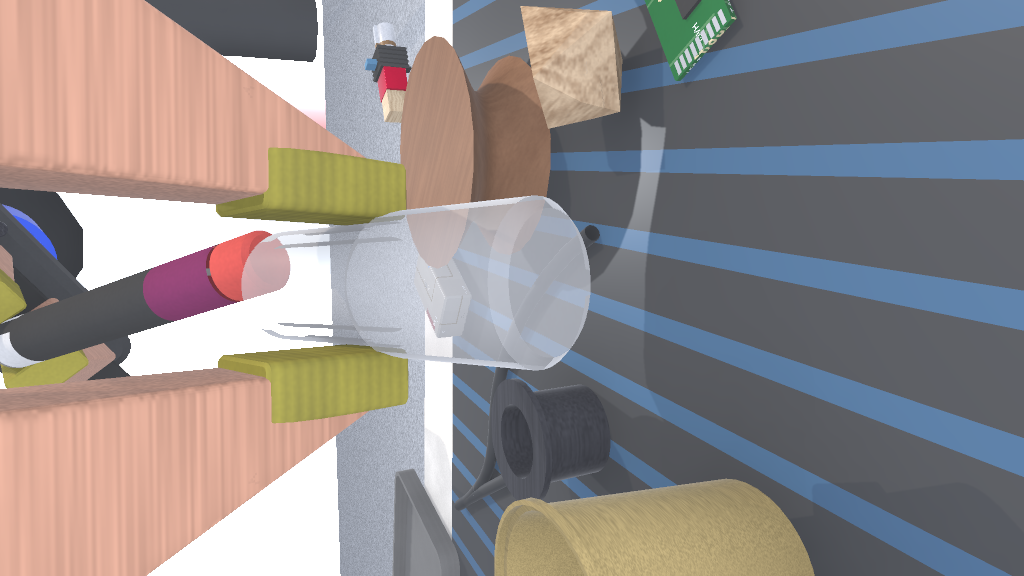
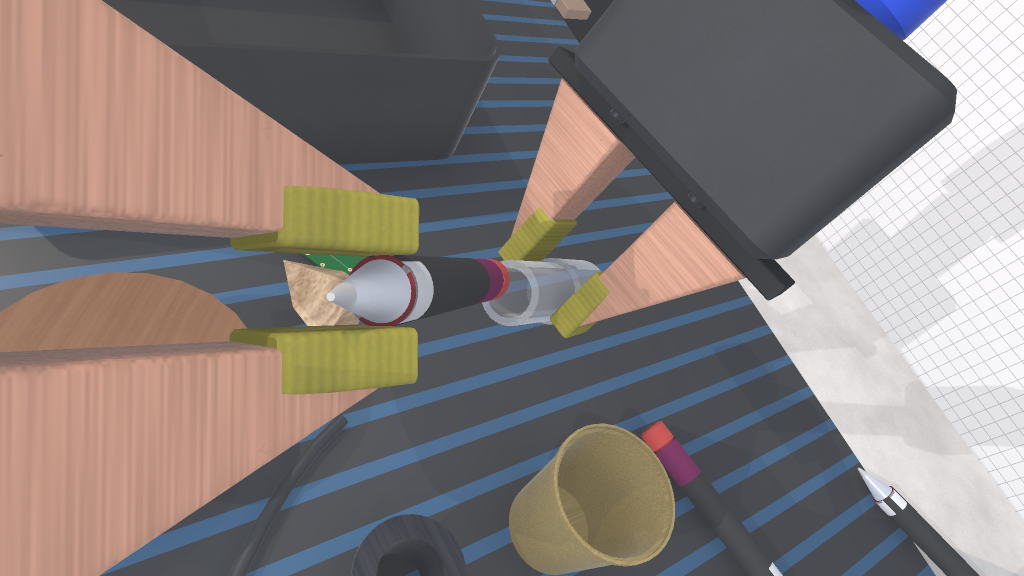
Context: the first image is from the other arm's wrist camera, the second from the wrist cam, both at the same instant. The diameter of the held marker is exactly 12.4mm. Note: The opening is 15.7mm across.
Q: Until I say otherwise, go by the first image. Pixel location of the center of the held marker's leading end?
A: [270, 259]
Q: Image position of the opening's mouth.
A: [292, 285]
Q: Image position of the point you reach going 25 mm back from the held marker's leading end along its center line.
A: [183, 288]
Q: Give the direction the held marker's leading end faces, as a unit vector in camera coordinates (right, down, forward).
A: [0.89, -0.23, -0.40]
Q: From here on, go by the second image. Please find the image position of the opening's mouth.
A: [508, 293]
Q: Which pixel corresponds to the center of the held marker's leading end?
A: [490, 279]
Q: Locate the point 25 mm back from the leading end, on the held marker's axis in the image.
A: [470, 281]
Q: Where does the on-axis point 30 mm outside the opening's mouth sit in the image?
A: [455, 295]
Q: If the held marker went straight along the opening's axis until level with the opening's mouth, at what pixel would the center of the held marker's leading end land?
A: [500, 279]
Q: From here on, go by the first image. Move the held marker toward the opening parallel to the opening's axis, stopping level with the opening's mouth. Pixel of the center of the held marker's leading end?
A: [289, 258]
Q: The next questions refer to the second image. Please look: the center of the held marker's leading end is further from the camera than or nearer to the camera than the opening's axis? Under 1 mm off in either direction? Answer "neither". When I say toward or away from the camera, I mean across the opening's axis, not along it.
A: Further
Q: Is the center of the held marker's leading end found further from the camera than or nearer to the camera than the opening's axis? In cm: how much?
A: 0.3 cm further
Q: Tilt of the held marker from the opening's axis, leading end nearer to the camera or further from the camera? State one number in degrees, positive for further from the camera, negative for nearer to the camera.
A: 18
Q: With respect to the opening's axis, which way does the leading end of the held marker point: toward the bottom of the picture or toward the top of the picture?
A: Up
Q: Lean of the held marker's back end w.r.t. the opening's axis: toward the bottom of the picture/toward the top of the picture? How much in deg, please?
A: 2 degrees down
